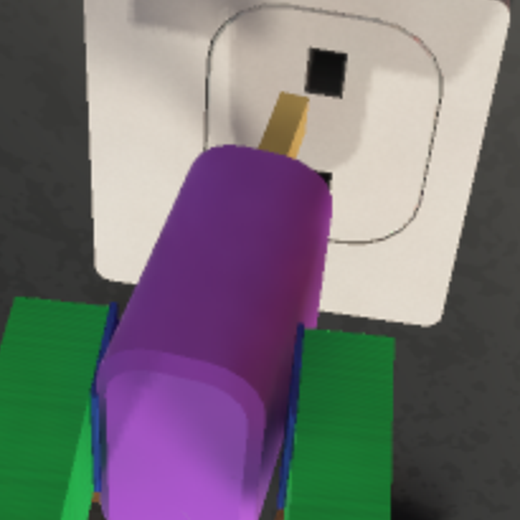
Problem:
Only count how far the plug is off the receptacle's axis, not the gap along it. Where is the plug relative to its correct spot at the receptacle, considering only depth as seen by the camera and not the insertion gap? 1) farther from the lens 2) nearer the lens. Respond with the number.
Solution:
1
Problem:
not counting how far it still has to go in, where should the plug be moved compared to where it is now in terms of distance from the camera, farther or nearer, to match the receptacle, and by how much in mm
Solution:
nearer, 1.2 mm
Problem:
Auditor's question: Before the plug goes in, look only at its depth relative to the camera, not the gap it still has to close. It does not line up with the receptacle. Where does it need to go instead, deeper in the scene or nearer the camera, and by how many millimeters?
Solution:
Nearer the camera, 1.2 mm
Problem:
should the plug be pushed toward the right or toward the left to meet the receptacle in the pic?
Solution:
toward the right
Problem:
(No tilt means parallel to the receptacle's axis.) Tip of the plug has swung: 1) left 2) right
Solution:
2
